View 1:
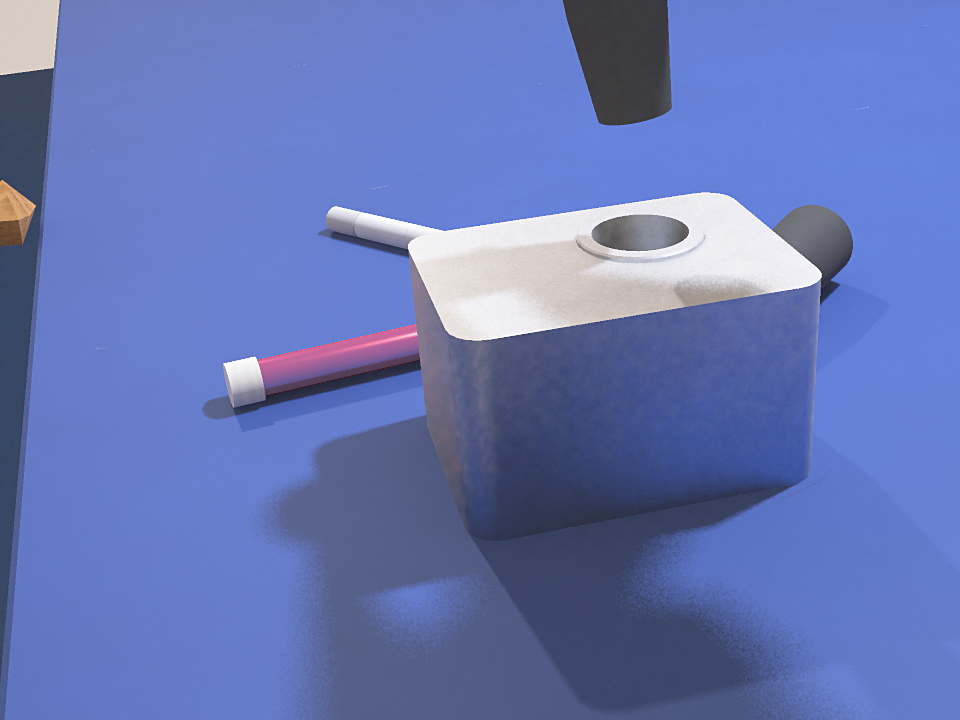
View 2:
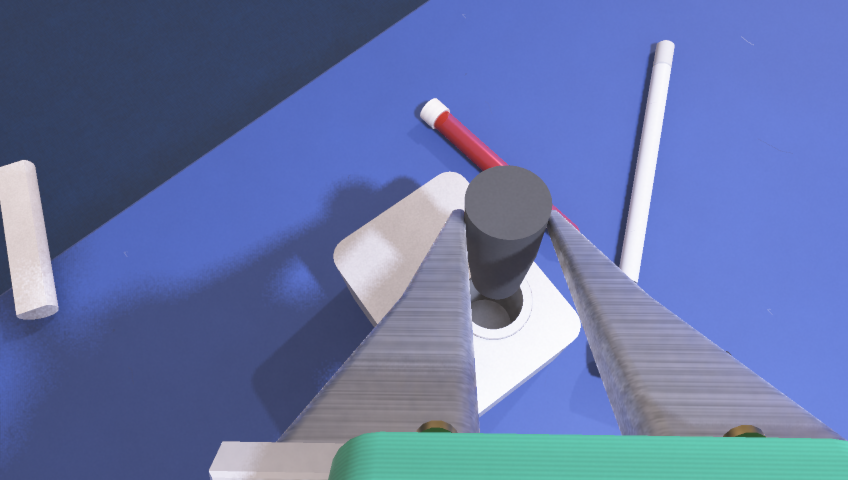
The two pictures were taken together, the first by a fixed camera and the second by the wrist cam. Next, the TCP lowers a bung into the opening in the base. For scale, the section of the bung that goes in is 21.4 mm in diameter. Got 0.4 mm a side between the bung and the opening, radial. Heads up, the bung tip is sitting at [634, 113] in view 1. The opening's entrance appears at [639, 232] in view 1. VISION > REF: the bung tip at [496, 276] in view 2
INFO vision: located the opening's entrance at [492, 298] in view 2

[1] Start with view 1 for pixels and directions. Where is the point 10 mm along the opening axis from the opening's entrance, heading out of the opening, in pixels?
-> [639, 190]
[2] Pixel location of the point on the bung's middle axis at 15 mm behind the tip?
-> [623, 45]
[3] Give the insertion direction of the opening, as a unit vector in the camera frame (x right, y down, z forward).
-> [0.07, 0.88, 0.46]
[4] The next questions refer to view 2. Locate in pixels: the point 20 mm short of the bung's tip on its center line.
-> [501, 247]
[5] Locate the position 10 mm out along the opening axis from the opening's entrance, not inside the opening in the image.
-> [494, 291]
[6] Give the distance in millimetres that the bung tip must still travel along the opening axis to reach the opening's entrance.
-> 27.9 mm
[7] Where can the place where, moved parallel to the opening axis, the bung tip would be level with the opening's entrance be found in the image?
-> [490, 297]
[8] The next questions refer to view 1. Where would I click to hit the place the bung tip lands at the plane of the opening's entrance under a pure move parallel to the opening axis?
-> [636, 232]
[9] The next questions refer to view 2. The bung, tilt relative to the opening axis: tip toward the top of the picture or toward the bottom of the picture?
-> Down
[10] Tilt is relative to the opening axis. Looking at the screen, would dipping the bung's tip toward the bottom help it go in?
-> No
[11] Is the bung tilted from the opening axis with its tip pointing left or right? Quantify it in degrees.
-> 0.2° right
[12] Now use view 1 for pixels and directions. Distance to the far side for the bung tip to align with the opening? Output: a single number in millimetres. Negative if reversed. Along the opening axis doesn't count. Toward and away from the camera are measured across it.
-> 0.4
